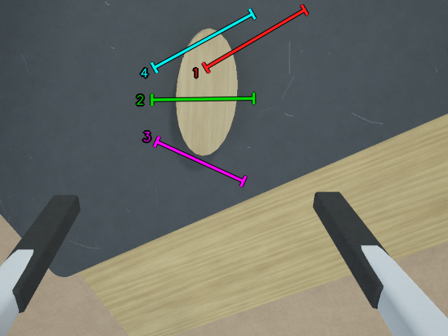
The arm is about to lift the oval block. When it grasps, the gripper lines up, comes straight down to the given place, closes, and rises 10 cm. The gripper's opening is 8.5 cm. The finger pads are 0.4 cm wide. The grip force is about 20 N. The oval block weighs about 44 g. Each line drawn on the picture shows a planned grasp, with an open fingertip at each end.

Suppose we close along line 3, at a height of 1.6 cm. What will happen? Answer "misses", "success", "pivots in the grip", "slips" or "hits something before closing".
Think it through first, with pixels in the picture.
Open fingertips: (156, 141) and (243, 181)
Way in: clear.
Between the pads: nothing. They close 0.4 cm to the side of it.
Answer: misses
